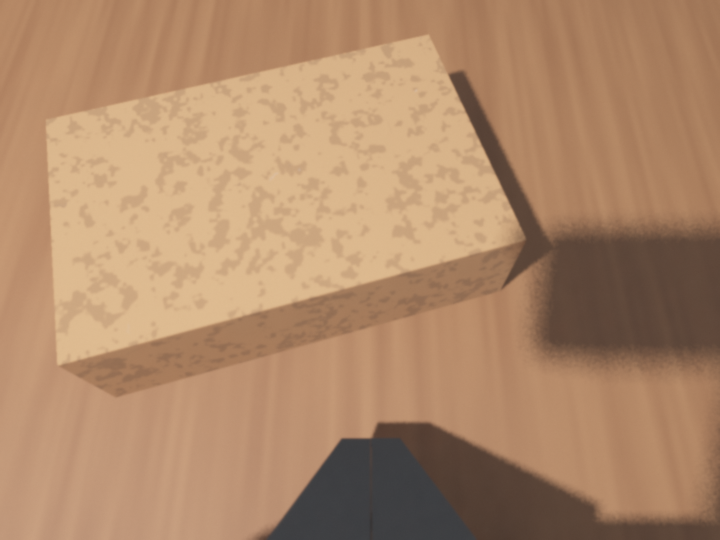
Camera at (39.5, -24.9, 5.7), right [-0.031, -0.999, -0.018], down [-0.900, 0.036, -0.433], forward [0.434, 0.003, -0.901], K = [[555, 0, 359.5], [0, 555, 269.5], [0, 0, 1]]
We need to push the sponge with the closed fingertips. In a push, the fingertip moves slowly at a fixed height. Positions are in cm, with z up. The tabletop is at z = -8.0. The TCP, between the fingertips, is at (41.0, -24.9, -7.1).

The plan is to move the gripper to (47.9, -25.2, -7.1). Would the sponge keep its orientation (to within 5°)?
No

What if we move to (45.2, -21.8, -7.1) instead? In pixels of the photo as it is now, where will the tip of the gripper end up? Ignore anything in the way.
(241, 290)

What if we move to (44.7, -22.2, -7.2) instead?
(256, 309)

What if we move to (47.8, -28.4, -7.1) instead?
(487, 195)

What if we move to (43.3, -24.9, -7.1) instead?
(366, 357)
